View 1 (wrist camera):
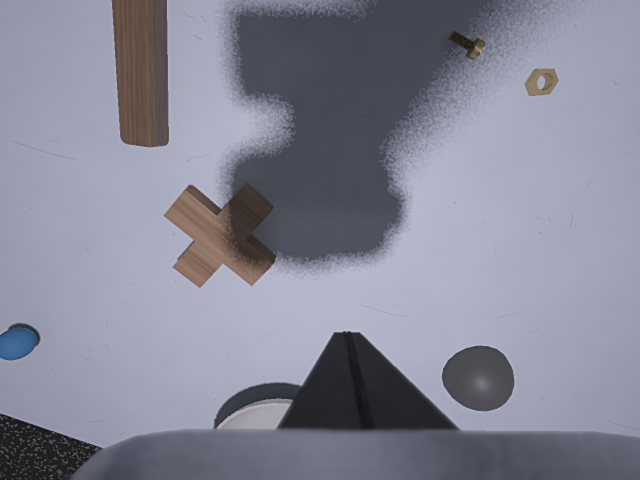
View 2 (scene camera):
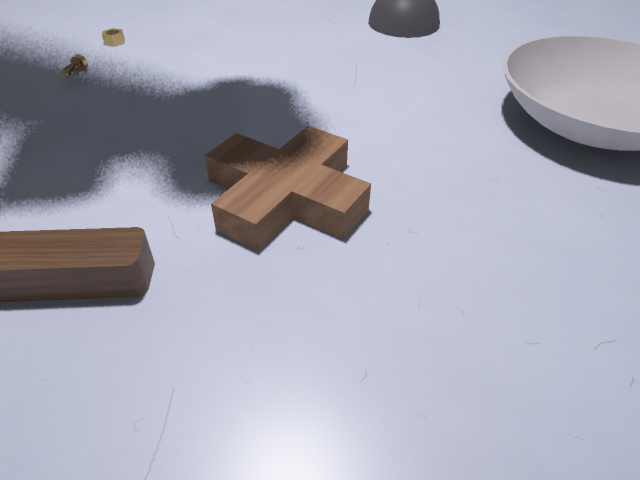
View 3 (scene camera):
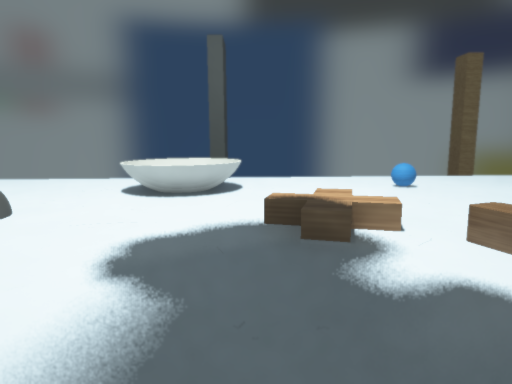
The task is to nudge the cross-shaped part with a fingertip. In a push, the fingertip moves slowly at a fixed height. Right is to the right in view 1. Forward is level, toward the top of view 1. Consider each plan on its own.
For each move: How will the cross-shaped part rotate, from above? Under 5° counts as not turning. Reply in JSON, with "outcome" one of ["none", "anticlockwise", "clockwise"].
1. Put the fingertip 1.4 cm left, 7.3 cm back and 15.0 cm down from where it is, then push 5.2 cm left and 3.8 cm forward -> {"outcome": "none"}
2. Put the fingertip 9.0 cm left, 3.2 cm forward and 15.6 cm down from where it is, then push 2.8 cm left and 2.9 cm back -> {"outcome": "anticlockwise"}
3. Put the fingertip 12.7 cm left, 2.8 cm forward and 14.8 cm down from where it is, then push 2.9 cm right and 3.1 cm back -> {"outcome": "none"}
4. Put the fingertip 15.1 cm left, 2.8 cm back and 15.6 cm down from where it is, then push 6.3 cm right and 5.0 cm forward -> {"outcome": "clockwise"}
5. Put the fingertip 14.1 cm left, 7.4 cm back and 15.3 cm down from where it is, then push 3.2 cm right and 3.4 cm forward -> {"outcome": "none"}
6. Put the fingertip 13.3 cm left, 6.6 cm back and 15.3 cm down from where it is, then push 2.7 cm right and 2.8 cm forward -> {"outcome": "none"}
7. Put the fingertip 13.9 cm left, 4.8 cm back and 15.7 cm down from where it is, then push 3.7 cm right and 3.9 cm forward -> {"outcome": "clockwise"}
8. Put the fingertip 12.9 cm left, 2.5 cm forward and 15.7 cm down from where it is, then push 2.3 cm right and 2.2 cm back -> {"outcome": "none"}
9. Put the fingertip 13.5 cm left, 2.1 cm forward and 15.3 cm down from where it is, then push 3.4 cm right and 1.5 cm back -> {"outcome": "clockwise"}
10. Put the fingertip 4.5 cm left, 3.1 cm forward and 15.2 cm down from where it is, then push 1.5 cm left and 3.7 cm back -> {"outcome": "clockwise"}
